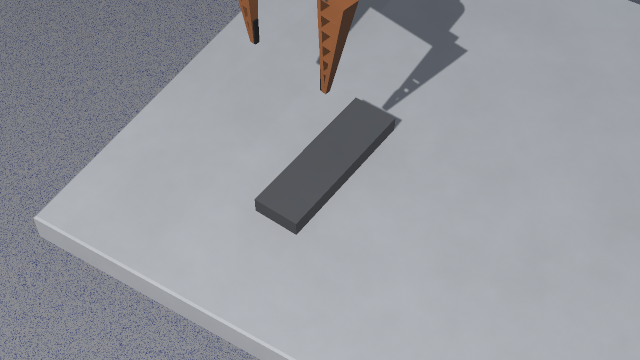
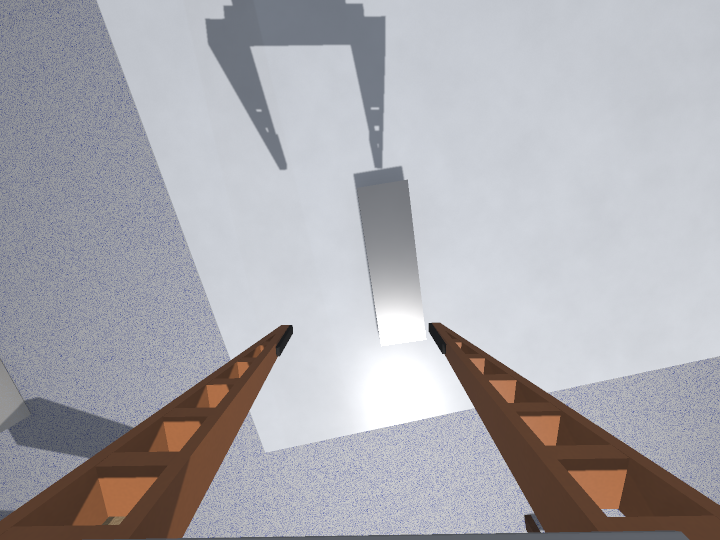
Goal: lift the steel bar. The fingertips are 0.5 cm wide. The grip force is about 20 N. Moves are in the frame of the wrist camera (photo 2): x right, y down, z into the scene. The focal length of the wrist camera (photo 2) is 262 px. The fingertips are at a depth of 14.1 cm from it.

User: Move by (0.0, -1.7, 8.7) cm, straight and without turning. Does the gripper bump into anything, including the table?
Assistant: No.

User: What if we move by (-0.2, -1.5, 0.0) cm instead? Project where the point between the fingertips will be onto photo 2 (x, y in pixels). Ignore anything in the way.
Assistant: (356, 299)

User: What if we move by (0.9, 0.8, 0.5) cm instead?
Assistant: (376, 341)

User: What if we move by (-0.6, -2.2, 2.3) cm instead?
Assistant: (350, 284)

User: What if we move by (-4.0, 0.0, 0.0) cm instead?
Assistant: (287, 327)
